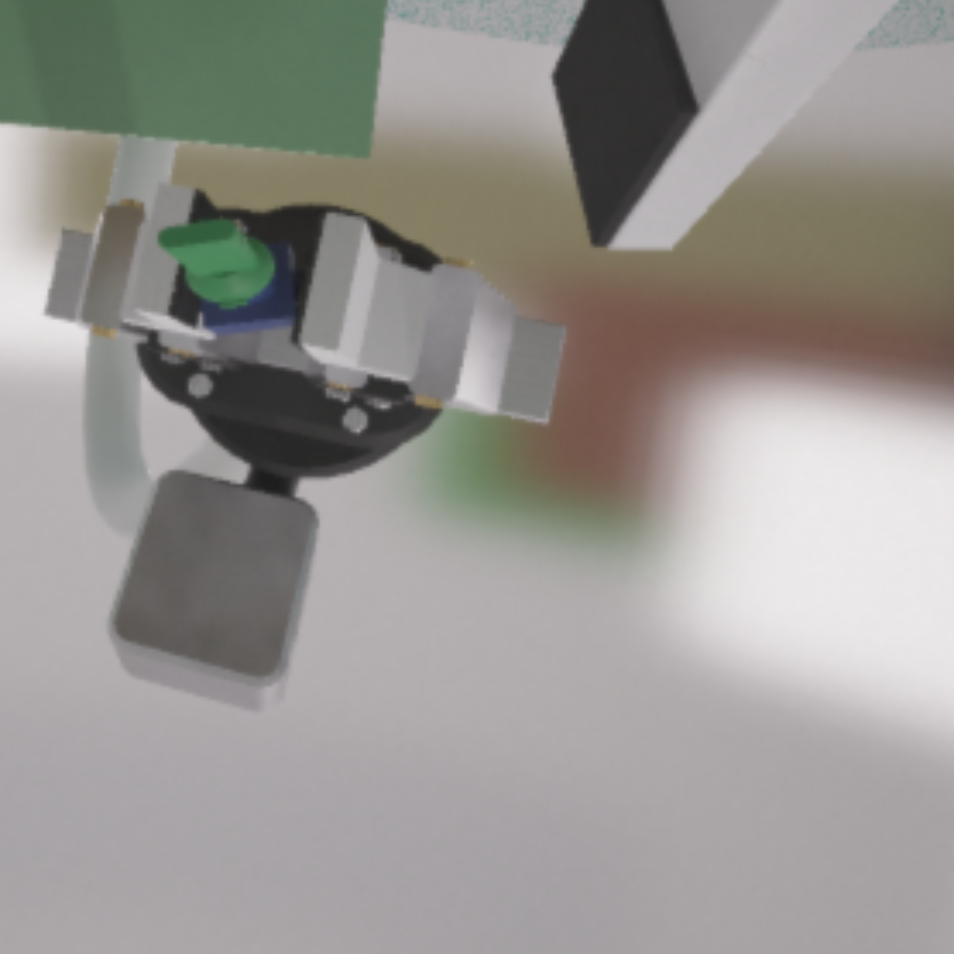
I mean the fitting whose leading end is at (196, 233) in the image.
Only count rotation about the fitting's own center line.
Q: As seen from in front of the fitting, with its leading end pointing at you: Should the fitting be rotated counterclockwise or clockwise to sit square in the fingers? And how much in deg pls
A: 19 deg clockwise
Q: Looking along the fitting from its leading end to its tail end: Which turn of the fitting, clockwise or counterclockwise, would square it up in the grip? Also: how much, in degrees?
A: 19 deg clockwise
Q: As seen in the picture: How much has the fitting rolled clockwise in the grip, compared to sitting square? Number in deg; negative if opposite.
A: -19
